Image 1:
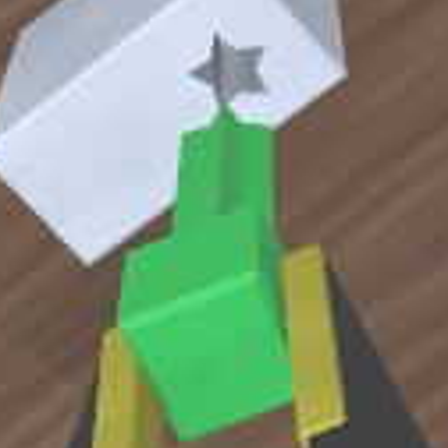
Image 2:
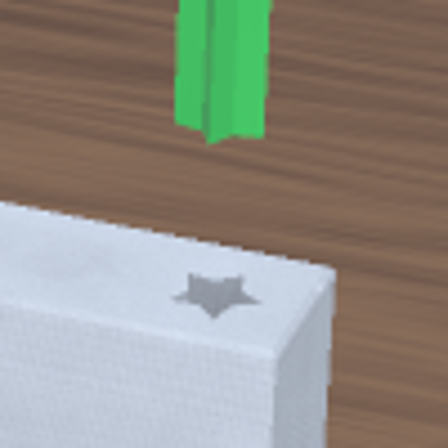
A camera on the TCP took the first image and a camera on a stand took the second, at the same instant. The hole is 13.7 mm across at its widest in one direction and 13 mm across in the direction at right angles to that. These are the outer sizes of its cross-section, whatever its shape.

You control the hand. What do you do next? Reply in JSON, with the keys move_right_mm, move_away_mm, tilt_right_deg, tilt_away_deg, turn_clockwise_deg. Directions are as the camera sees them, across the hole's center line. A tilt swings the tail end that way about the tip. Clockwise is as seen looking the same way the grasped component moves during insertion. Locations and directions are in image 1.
{"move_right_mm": 0.1, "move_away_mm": 0.1, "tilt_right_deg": 0, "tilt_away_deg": 0, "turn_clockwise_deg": -15}
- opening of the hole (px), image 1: x=231, y=71
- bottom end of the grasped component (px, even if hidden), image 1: x=228, y=141
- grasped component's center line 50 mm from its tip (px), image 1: x=221, y=323
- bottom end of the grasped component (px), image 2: x=222, y=125
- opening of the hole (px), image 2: x=215, y=294
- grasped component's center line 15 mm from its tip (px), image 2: x=227, y=25
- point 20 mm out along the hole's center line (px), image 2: x=220, y=168
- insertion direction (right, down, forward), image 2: [-0.01, 0.76, 0.65]
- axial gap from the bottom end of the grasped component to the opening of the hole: 26 mm
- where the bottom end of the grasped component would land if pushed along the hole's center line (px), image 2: x=215, y=293
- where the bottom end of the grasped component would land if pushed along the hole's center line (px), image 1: x=230, y=70

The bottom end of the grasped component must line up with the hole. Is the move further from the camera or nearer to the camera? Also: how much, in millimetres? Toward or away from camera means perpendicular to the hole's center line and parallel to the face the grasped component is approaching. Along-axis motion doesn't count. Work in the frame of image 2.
0 mm
